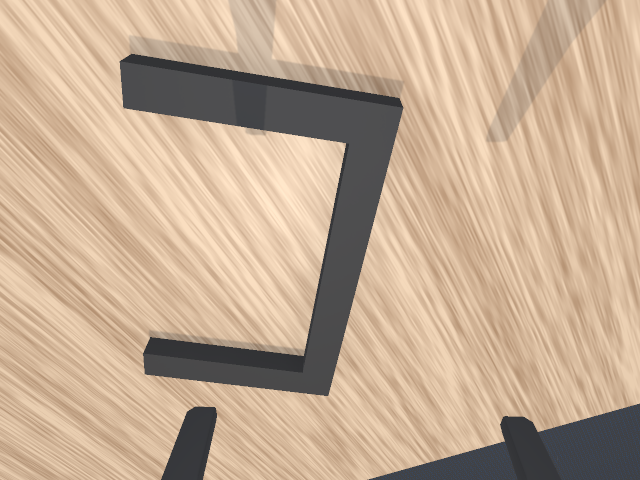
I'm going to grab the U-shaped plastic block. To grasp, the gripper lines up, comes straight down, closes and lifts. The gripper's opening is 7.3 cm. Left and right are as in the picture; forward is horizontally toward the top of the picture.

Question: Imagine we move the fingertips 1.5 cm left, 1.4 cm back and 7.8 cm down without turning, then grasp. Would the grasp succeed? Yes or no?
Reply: Yes

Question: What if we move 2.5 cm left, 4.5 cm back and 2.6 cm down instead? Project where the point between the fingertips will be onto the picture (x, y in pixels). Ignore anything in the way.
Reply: (279, 430)

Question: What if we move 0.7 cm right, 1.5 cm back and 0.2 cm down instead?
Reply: (382, 443)

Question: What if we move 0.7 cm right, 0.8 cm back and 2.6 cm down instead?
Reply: (376, 360)
